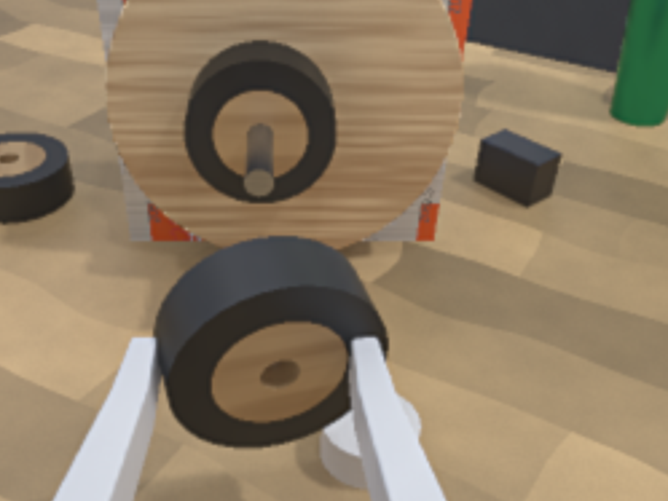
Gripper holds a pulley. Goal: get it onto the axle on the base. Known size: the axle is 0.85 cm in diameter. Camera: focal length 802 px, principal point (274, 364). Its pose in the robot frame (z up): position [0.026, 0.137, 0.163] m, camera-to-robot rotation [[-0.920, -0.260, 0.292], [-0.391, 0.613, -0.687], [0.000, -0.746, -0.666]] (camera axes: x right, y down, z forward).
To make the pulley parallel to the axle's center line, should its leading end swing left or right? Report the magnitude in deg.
Right, 16°
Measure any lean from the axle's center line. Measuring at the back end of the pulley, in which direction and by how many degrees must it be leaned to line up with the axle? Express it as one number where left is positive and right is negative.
+16°
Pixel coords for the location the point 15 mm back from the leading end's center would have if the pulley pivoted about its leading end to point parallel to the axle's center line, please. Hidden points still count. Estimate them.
(259, 365)
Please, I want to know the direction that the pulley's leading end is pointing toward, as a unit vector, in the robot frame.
[0.62, -0.78, 0.08]
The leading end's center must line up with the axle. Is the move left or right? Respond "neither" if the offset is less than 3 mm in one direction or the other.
neither
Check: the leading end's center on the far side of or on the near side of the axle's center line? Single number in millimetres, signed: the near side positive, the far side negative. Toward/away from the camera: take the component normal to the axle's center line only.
1.9
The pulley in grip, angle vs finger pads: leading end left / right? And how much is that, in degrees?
Left, 15°
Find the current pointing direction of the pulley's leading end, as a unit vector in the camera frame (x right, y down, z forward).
[-0.27, -0.70, 0.66]
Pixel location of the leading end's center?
(260, 321)
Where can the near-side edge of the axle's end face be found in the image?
(259, 169)
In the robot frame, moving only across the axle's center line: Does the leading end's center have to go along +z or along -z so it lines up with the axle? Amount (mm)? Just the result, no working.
-z, 1.9 mm
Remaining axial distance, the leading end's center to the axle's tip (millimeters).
66.6 mm
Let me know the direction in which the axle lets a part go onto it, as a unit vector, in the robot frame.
[0.39, -0.92, 0.00]
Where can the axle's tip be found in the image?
(259, 183)
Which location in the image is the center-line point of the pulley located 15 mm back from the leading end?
(277, 368)
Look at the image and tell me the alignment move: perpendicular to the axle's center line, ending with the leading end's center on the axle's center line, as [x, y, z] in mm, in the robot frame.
[1.1, 0.5, -1.9]
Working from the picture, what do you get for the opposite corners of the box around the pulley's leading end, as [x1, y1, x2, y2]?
[152, 233, 361, 395]
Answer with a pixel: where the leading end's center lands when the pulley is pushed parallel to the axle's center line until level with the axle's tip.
(263, 177)
